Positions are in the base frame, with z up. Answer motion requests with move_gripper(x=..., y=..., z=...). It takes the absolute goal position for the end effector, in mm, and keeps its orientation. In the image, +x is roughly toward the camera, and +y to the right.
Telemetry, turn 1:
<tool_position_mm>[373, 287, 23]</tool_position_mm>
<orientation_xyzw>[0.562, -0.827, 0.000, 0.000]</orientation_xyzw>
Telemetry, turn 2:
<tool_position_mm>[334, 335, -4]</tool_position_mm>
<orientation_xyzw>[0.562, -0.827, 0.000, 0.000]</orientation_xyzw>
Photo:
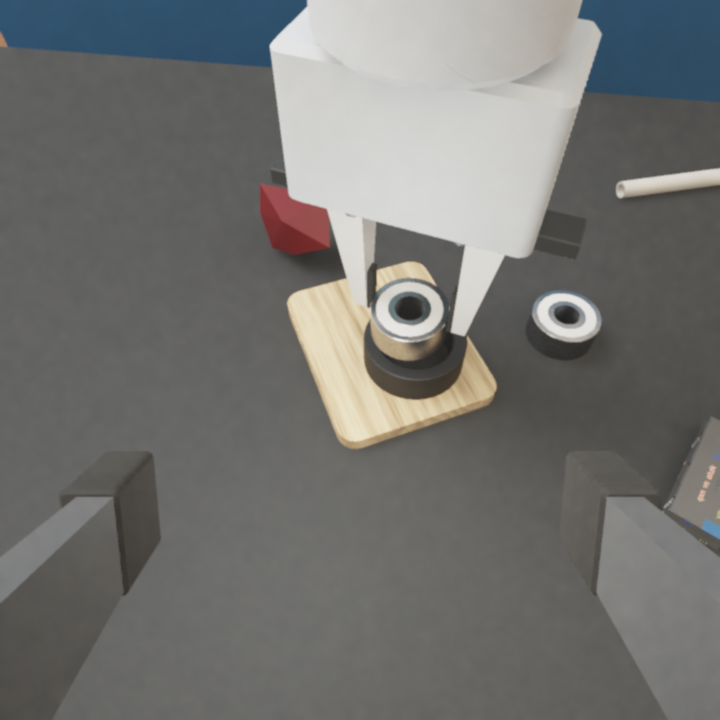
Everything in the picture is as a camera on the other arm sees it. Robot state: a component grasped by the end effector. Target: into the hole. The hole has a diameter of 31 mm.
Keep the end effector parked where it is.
move_gripper(x=334, y=335, z=-4)
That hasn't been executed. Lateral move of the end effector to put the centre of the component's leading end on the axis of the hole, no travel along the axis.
move_gripper(x=332, y=338, z=-4)
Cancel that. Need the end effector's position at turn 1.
[373, 287, 23]
